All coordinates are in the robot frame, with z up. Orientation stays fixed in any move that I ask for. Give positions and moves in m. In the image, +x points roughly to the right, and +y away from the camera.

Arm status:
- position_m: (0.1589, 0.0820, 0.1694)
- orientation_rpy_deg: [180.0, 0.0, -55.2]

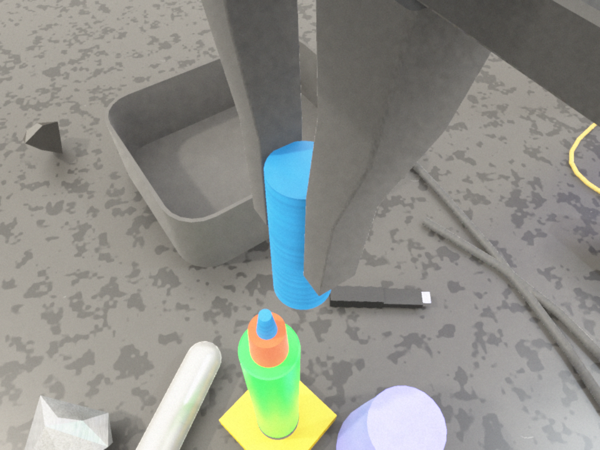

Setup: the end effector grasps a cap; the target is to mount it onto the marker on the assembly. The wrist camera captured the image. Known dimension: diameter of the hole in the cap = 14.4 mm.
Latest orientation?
[180.0, 0.0, -55.2]
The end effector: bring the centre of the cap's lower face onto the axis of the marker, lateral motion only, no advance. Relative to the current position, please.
(-0.0108, -0.0050, 0.0000)
